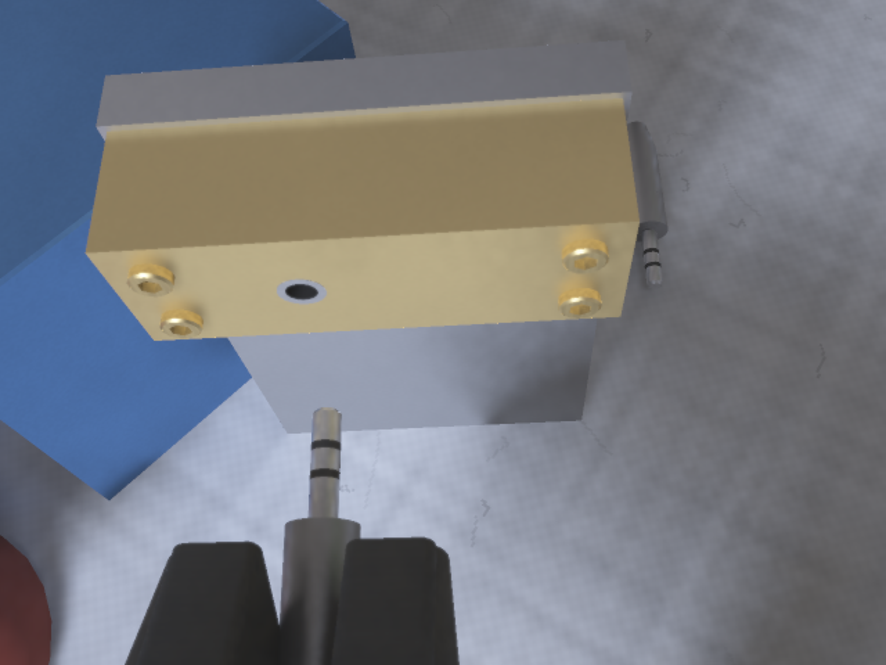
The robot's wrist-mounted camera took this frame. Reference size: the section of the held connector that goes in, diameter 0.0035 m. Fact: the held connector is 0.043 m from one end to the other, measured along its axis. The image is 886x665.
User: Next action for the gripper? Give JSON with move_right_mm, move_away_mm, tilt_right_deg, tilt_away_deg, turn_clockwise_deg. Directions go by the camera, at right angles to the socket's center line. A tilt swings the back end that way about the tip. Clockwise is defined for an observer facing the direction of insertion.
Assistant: {"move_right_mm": -3.7, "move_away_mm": -7.6, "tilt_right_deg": 0, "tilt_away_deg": -3, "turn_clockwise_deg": 0}

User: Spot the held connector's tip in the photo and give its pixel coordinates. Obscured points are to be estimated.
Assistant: (327, 410)

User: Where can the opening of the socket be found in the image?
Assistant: (301, 291)

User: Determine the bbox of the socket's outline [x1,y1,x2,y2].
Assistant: [285, 283, 318, 299]

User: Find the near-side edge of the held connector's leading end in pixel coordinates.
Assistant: (327, 407)

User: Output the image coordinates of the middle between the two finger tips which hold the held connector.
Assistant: (317, 615)

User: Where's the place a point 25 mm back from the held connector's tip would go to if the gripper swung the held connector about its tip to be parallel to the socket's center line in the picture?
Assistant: (319, 624)

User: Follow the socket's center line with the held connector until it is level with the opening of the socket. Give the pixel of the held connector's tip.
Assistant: (330, 322)
